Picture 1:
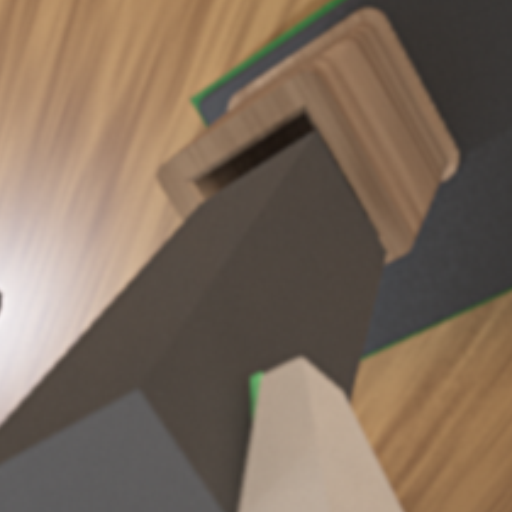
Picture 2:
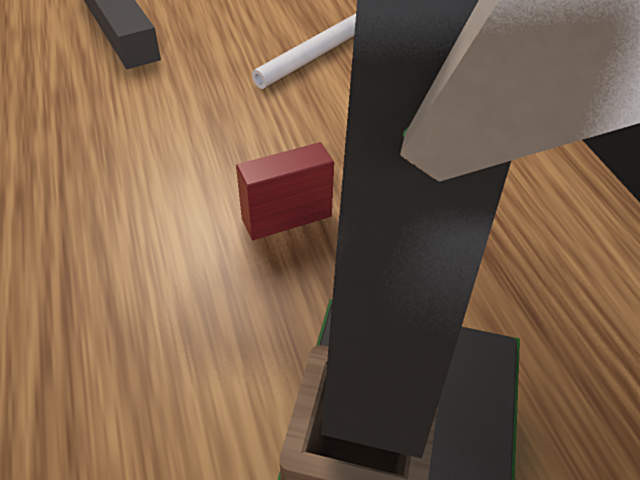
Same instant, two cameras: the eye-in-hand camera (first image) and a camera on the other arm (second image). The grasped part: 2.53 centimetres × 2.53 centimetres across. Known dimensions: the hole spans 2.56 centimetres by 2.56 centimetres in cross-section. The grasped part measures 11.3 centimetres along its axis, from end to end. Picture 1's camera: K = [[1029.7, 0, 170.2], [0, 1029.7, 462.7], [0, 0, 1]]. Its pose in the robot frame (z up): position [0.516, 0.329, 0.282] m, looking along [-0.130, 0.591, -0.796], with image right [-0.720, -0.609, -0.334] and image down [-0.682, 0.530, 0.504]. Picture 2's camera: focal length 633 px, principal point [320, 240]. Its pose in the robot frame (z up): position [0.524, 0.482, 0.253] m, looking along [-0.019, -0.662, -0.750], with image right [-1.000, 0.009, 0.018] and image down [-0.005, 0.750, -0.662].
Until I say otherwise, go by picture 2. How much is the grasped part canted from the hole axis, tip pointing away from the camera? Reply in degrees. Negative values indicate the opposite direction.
-6
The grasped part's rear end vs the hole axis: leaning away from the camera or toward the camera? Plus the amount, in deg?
Away, 6 degrees
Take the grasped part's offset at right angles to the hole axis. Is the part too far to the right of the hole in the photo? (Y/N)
Y
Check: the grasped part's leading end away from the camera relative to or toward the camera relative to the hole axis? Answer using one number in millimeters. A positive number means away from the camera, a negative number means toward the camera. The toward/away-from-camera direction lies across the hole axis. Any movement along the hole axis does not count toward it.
1.9
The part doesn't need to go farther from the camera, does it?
No, it doesn't.
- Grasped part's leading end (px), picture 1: [292, 227]
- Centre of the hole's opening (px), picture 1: [281, 208]
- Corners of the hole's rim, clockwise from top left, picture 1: [191, 183], [303, 112], [374, 234], [261, 294]
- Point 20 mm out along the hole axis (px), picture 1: [252, 243]
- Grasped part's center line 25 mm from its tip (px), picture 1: [269, 268]
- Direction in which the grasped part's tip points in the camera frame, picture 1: [0.25, -0.46, 0.85]
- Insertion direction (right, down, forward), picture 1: [0.33, -0.50, 0.80]
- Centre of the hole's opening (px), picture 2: [363, 416]
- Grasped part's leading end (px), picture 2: [379, 403]
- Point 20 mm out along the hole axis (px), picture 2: [369, 379]
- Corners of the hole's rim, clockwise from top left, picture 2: [328, 365], [418, 385], [404, 474], [305, 450]
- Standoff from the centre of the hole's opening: 5.4 mm
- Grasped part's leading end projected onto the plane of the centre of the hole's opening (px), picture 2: [377, 412]
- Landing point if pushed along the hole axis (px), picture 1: [299, 218]
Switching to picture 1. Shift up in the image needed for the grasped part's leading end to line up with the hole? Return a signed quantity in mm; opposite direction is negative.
1.6
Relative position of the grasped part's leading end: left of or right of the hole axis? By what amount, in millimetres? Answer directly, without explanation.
Right, 3.6 mm
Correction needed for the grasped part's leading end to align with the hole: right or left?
Left
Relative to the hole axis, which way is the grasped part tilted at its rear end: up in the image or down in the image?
Up
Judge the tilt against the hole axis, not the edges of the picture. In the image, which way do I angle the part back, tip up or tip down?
Tip up
